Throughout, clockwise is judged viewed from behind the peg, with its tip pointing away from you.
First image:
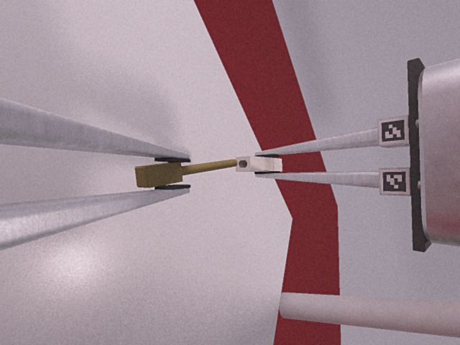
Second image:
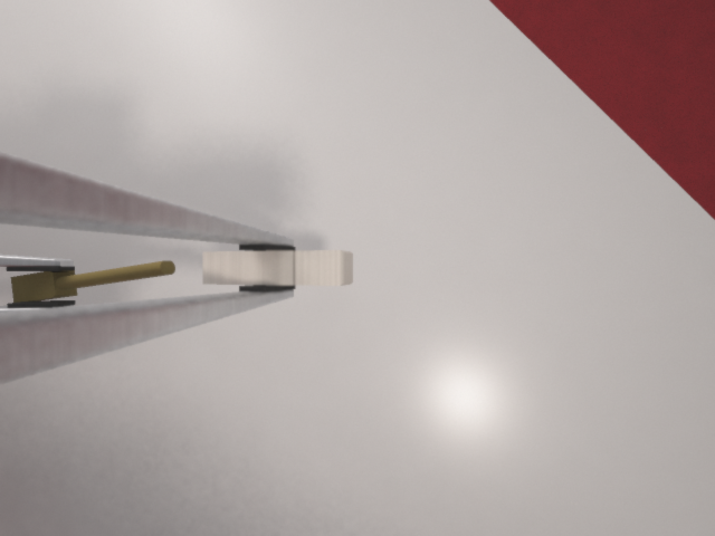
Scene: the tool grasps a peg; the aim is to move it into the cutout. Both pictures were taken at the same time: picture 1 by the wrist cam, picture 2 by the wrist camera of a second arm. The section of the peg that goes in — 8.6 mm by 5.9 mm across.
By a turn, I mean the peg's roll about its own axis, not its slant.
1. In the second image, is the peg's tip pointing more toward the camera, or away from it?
toward
